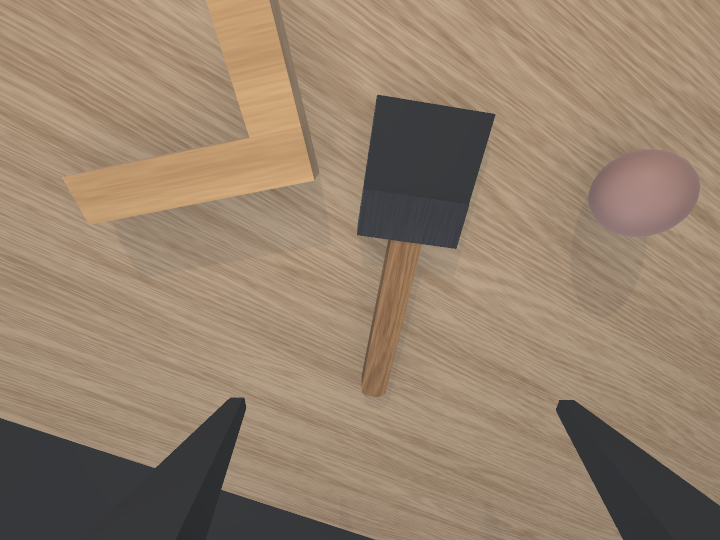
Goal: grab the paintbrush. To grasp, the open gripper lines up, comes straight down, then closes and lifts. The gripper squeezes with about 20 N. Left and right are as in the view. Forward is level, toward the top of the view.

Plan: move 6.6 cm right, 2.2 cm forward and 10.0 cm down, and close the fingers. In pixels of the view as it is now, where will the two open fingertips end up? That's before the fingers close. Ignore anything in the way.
[404, 238] and [591, 240]

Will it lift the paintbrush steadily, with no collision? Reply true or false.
false
